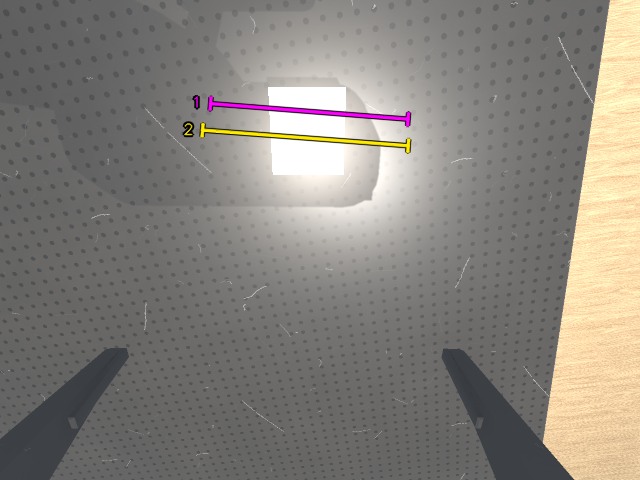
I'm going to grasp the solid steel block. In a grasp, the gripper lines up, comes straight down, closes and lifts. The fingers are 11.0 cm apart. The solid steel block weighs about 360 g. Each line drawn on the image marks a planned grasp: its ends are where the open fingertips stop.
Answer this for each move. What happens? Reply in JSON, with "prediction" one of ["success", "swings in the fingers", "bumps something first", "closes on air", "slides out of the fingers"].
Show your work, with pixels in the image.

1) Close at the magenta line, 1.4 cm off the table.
Open fingertips: (210, 103) and (408, 119)
Way in: clear.
The fingers overlap it by 1.1 cm from their tips.
Width at the pads: 3.9 cm
Once gripped, the pads press on it head-on.
Weight: about 360 g
Center of mass: (308, 130), 1.0 cm horizontally from the middle of where it's gripped
The pads can hold that.
Answer: {"prediction": "success"}
